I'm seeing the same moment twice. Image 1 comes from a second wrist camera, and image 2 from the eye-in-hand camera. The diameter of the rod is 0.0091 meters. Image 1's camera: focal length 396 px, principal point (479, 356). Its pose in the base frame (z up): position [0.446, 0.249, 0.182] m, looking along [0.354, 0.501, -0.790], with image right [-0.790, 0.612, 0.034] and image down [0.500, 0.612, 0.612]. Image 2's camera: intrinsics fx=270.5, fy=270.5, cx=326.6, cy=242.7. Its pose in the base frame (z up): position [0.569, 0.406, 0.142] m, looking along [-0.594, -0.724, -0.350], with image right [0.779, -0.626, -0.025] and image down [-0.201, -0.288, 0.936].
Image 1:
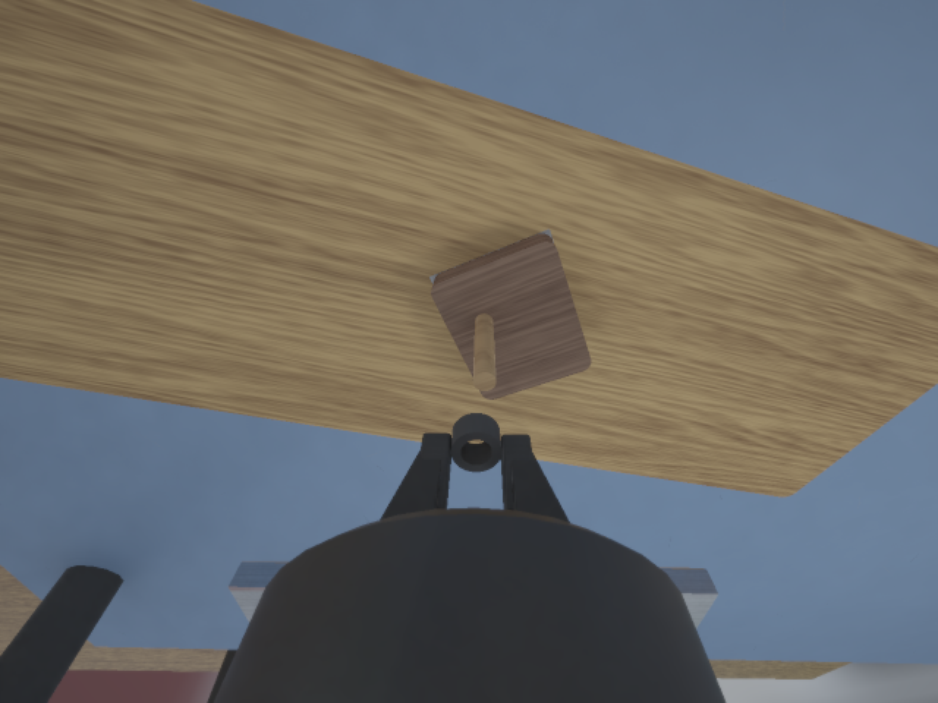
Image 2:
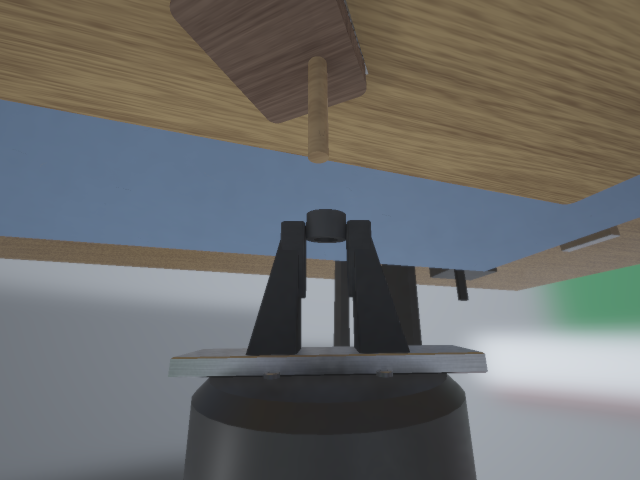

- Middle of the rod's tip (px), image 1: (484, 381)
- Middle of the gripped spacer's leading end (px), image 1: (476, 431)
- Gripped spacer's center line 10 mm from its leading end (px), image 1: (476, 451)
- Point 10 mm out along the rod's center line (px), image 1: (484, 397)
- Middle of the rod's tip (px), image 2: (318, 157)
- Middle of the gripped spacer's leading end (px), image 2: (326, 214)
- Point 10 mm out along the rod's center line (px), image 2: (318, 178)
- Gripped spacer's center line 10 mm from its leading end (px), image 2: (325, 238)
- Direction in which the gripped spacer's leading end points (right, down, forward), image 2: [0.01, -0.99, 0.16]
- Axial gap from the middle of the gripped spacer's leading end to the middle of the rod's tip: 27 mm
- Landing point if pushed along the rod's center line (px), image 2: (325, 155)
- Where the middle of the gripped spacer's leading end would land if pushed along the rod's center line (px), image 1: (476, 384)
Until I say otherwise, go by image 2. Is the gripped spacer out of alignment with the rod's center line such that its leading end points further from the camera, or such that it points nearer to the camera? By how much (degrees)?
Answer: 5.7° nearer
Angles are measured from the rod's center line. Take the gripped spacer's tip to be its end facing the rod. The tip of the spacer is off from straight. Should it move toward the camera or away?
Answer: away
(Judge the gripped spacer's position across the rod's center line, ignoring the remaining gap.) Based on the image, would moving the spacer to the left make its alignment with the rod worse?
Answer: No
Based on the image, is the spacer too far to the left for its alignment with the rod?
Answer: No
